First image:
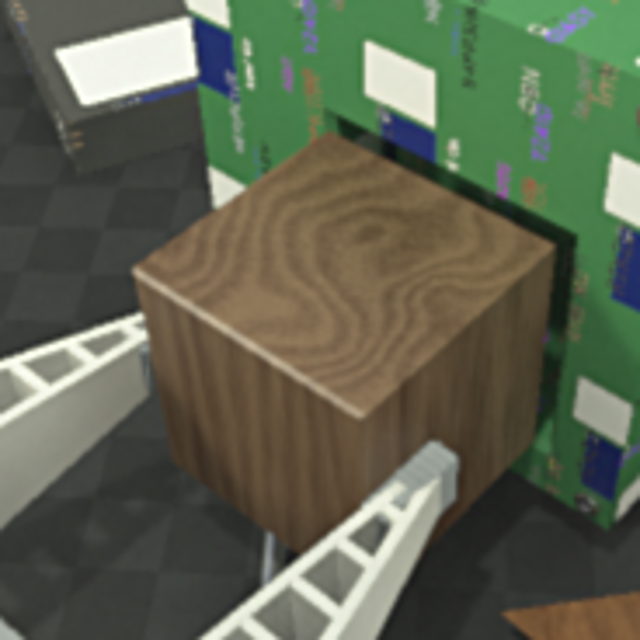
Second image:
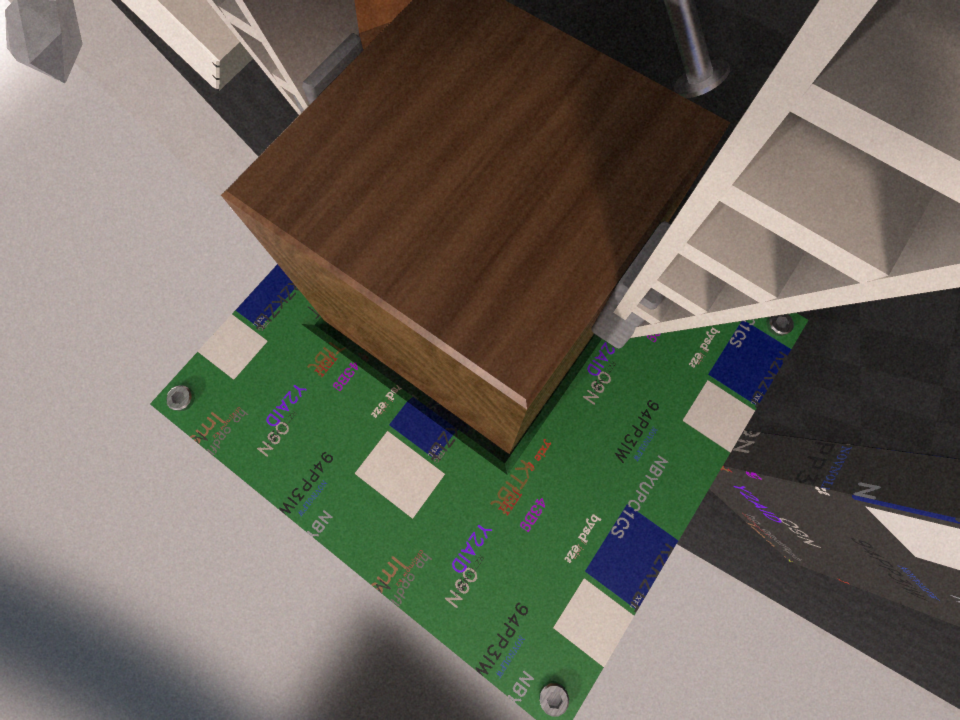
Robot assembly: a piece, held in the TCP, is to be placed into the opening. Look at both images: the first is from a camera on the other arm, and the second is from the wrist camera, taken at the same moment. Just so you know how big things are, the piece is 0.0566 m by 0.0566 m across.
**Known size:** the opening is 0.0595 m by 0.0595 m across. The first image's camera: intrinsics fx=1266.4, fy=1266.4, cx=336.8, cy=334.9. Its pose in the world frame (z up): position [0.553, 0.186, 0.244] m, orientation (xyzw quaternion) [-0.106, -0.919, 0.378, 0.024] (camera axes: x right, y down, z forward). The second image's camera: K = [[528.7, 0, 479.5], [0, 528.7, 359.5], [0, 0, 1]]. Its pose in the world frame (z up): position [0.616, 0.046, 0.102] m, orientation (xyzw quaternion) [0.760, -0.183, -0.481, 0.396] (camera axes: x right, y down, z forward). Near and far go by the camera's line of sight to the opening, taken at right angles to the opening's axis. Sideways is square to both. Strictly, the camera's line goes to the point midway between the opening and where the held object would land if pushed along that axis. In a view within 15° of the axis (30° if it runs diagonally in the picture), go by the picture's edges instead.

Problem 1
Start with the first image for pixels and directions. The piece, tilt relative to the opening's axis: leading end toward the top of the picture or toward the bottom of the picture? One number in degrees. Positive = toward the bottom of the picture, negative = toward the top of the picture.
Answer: 0
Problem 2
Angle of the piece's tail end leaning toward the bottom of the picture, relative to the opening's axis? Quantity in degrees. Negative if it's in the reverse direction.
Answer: 0
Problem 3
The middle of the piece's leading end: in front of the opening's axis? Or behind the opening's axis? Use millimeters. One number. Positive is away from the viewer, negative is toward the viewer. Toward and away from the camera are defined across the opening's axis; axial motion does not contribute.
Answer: 1.1
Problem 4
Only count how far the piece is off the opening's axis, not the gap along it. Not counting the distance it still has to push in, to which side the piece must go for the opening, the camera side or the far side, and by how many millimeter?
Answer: To the camera side, 1.1 mm.
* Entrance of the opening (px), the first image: (440, 287)
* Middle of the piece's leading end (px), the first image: (435, 287)
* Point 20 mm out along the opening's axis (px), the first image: (379, 339)
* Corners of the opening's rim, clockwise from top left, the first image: (331, 118), (571, 240), (545, 447), (340, 323)
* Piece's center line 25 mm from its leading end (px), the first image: (358, 353)
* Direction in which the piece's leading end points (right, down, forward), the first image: [0.66, -0.55, 0.51]
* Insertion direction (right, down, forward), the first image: [0.67, -0.55, 0.50]
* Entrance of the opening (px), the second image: (477, 297)
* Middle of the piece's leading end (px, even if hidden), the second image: (482, 297)
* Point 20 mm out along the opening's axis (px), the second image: (476, 261)
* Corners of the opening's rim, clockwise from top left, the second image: (453, 158), (638, 273), (505, 462), (311, 322)
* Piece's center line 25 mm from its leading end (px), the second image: (481, 250)
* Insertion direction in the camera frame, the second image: [0.00, 0.28, 0.96]
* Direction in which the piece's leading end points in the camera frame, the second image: [0.01, 0.28, 0.96]
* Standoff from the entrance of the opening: 0.3 mm
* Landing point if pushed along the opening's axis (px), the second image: (482, 298)
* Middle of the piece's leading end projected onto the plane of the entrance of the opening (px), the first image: (436, 286)
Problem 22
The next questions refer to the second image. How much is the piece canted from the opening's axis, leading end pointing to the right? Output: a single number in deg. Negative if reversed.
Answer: 0
